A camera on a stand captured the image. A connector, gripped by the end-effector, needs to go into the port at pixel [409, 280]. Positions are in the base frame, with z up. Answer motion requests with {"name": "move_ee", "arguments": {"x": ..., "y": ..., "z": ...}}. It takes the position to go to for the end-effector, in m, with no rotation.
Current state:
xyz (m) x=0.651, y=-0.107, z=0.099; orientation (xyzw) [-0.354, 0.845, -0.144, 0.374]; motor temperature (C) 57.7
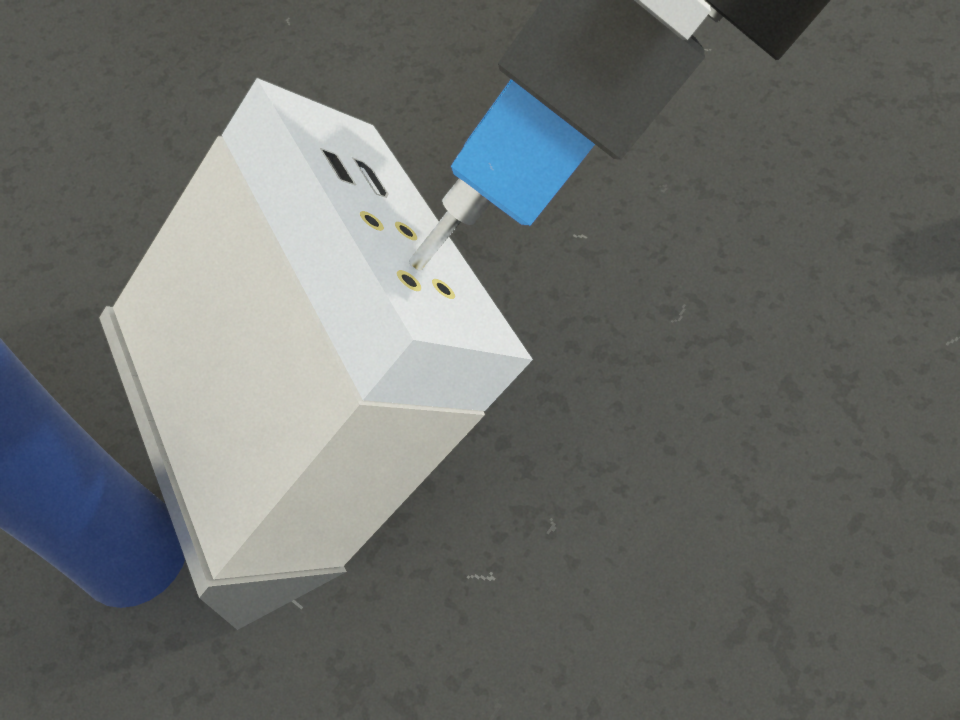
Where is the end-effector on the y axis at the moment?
-0.107 m
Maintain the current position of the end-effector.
{"name": "move_ee", "arguments": {"x": 0.651, "y": -0.107, "z": 0.099}}
